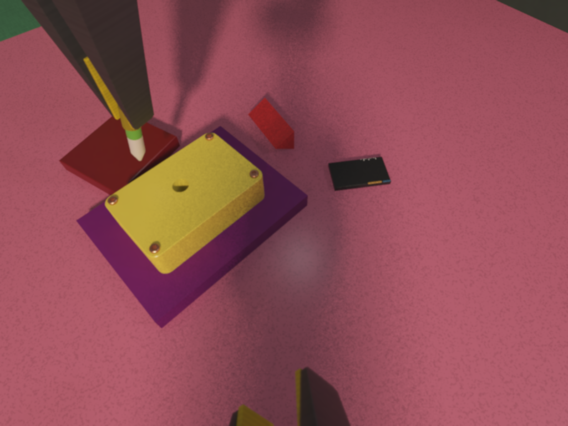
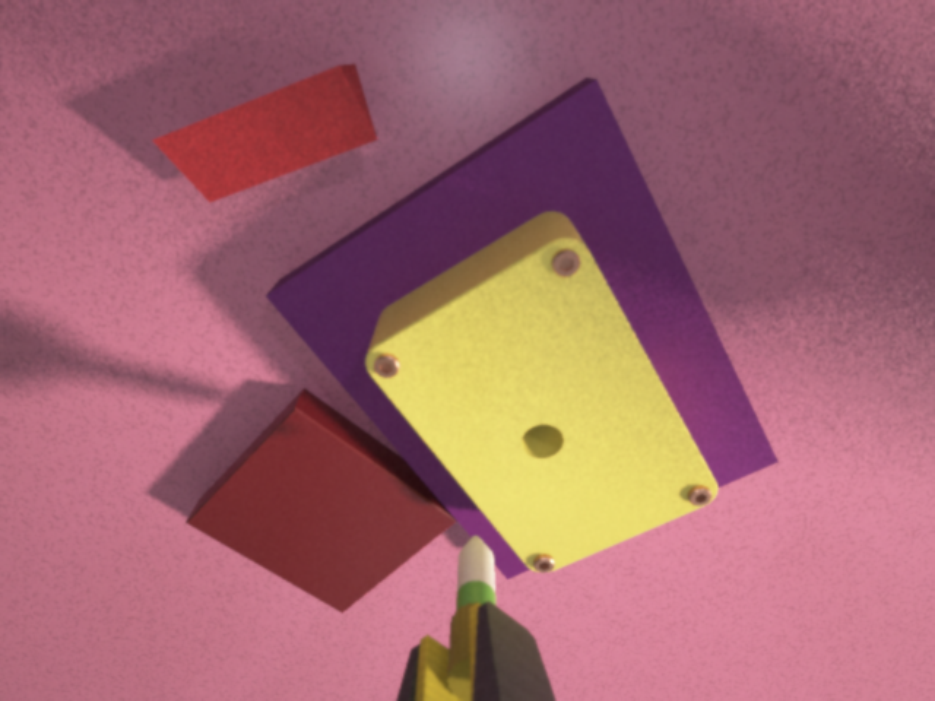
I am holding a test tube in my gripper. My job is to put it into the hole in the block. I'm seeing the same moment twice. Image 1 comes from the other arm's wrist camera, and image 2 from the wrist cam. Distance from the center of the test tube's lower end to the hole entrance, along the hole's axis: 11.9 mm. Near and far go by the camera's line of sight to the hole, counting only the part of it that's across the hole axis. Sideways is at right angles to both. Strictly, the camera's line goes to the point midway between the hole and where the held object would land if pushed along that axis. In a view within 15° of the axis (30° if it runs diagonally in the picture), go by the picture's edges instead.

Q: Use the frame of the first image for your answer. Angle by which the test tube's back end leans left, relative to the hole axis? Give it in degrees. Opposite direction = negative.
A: -10.4

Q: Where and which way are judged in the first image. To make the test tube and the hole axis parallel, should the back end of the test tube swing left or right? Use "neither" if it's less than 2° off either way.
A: Left

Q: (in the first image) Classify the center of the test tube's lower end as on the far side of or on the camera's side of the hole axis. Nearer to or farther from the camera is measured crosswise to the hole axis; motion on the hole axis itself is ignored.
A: Far side

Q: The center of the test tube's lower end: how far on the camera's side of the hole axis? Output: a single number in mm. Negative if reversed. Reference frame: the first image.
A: -23
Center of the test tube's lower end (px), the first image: (139, 159)
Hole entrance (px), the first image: (180, 185)
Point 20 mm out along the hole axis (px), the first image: (172, 165)
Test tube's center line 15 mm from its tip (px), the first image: (136, 142)
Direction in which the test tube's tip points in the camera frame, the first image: [-0.15, 0.57, 0.81]
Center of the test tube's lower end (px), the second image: (475, 539)
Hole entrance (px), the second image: (542, 441)
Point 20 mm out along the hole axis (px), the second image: (552, 494)
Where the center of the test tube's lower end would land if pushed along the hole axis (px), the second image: (474, 506)
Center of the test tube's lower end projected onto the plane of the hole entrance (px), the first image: (146, 171)

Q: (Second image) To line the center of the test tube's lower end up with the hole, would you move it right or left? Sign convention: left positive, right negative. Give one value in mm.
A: -20

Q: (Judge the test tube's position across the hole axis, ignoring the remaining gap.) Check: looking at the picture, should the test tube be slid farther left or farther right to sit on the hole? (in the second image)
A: Farther right

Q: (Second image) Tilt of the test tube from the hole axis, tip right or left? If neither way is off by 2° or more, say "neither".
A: neither
